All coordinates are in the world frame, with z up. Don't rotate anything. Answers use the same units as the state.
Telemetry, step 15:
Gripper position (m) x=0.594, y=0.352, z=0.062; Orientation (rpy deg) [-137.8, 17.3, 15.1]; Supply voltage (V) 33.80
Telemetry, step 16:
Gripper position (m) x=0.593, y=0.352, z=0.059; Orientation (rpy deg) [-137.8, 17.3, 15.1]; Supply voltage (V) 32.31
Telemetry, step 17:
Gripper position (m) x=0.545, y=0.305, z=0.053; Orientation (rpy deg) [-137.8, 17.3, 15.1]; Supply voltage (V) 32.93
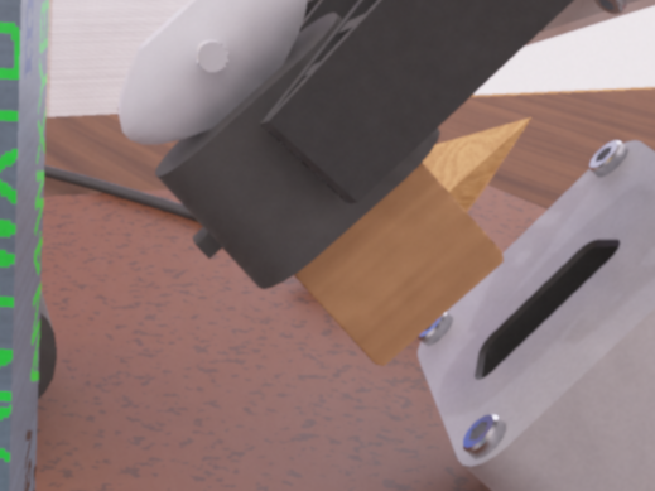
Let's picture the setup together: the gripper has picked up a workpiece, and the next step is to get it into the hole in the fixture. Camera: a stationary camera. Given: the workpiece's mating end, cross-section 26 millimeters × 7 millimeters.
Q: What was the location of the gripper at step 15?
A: x=0.594, y=0.352, z=0.062
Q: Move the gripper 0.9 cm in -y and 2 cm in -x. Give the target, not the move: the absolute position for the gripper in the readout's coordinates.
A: x=0.525, y=0.296, z=0.053
